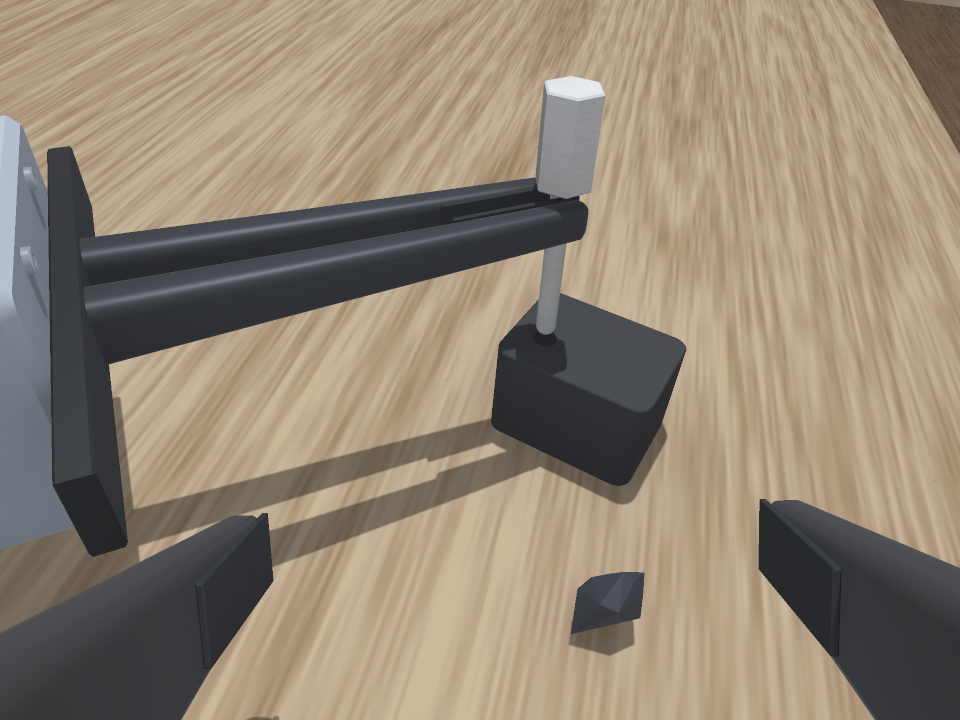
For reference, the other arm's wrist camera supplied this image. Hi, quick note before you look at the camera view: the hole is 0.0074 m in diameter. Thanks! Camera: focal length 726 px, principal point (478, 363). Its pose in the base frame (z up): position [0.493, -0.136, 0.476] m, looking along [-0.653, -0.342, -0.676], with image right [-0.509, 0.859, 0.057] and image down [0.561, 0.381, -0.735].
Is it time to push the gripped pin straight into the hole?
No. Move the gripped pin 3 mm nearer to the camera. Then slide it straight in.

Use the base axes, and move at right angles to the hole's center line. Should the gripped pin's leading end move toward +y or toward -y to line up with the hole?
+y

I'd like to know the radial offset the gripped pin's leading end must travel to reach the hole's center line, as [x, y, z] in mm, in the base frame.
[2.4, 1.3, 0.0]

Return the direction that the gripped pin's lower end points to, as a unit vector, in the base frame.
[0.02, 0.04, -1.00]

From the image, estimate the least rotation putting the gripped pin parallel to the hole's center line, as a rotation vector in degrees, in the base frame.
[-2, 1, 0]

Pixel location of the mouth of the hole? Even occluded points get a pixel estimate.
(545, 338)

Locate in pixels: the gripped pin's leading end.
(545, 332)

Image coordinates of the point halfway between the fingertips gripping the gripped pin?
(569, 205)

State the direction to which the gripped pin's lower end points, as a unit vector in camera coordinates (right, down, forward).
[-0.04, 0.76, 0.65]

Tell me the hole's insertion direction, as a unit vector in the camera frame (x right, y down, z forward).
[-0.06, 0.73, 0.68]

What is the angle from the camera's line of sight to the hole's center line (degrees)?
50

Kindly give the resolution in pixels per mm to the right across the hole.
3.3

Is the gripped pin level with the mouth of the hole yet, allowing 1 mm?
yes

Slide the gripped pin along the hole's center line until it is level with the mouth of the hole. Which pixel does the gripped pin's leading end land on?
(544, 332)

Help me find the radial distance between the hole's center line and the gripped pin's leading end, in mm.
3
